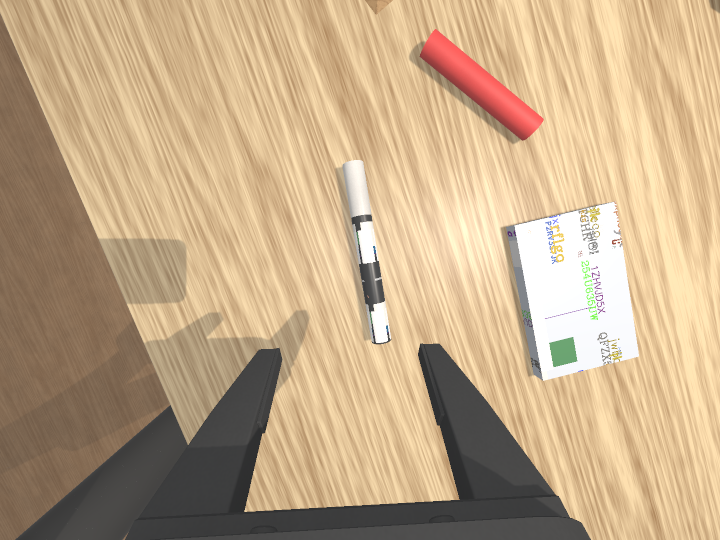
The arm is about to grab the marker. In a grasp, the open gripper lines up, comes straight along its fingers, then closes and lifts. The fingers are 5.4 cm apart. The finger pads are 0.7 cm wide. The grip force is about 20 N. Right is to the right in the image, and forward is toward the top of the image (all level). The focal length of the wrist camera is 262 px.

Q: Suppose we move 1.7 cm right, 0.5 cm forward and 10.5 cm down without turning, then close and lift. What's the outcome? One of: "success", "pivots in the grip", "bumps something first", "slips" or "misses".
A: success
